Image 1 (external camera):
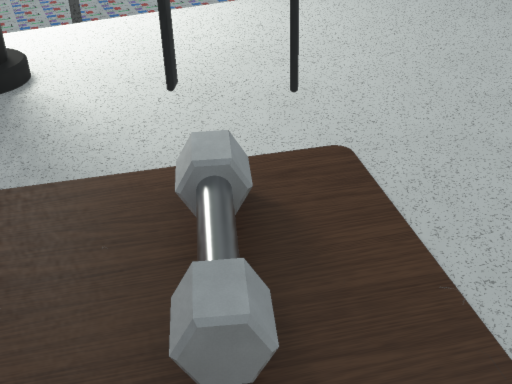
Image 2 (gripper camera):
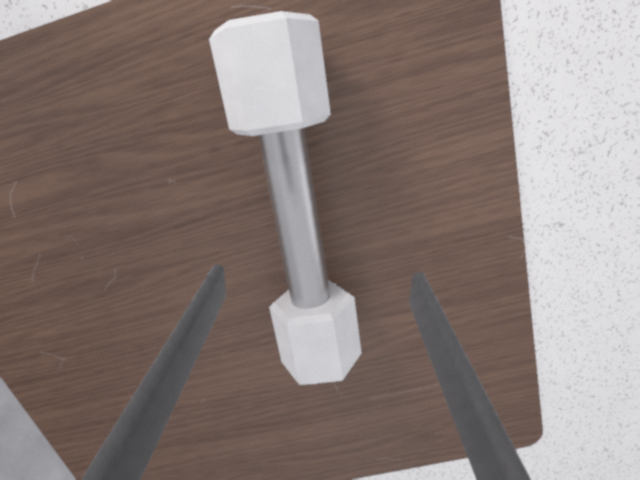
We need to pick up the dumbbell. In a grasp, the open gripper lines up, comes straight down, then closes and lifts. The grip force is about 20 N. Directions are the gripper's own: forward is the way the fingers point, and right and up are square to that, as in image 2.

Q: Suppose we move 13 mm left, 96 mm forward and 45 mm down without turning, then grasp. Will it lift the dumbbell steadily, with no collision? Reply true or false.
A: false

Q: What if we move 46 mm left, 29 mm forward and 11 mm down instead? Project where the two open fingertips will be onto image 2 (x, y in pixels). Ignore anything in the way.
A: [131, 268] and [280, 274]

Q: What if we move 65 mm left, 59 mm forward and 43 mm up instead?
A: [102, 123] and [243, 128]

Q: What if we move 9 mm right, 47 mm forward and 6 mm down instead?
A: [270, 244] and [406, 249]

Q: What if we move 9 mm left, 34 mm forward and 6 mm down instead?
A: [224, 255] and [369, 260]

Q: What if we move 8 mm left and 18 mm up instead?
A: [197, 231] and [391, 238]

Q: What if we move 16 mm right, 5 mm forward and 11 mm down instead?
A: [274, 303] and [446, 309]

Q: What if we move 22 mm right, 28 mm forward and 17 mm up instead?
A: [298, 208] and [457, 214]
